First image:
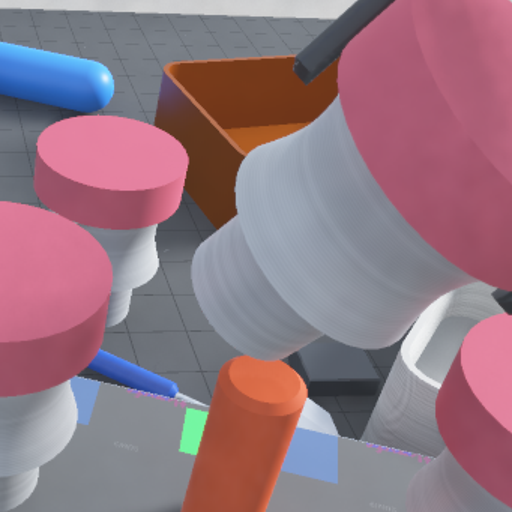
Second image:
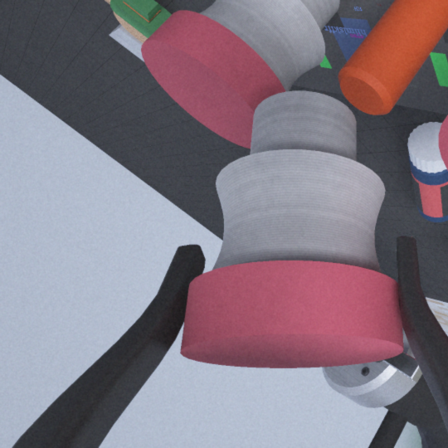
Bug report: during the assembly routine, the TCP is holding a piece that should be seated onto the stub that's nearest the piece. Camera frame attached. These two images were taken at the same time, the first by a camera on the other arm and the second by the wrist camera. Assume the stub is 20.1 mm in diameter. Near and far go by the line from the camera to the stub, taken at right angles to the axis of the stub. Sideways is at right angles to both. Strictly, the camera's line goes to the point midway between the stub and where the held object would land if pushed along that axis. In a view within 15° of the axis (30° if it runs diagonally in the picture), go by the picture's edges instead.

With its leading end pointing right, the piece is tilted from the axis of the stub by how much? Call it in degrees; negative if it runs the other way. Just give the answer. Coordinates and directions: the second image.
-28
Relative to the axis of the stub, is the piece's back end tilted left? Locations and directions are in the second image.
no
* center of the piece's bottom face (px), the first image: (247, 297)
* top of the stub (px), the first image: (264, 378)
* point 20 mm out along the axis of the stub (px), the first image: (286, 308)
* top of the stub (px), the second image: (361, 96)
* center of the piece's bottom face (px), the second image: (305, 122)
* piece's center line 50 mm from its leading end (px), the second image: (299, 279)
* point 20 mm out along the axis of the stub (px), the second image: (327, 142)
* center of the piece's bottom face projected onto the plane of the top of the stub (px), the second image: (336, 82)
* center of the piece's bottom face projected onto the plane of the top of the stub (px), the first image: (229, 357)
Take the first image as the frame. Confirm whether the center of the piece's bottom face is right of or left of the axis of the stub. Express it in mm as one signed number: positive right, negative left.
-9
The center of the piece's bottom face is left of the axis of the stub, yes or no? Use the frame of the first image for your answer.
yes
